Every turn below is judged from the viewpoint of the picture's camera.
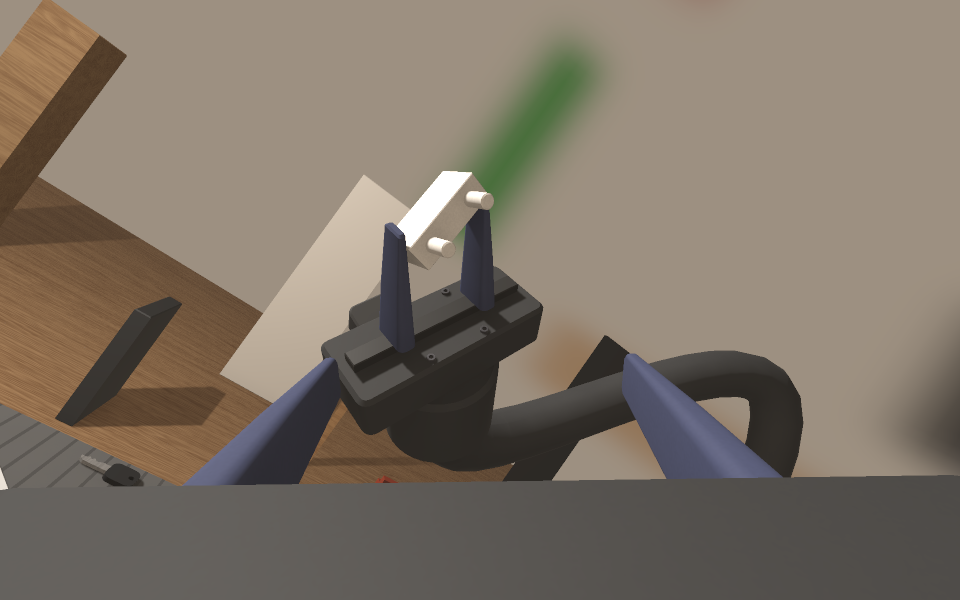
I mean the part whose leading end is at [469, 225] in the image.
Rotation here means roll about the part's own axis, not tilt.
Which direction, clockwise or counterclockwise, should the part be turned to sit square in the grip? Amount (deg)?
clockwise, 29.8 deg
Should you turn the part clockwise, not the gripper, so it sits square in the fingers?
yes
